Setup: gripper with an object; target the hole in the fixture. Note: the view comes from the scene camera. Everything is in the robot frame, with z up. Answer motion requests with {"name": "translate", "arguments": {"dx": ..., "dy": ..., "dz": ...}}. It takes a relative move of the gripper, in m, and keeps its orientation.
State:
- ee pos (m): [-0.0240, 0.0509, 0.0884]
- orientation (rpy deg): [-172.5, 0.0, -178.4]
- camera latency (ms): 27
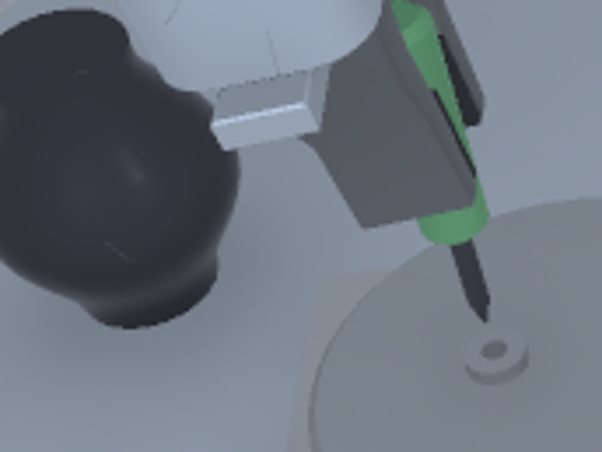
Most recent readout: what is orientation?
[-172.5, 0.0, -178.4]
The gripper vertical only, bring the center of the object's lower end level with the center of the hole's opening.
{"name": "translate", "arguments": {"dx": 0.0000, "dy": 0.0000, "dz": -0.0077}}
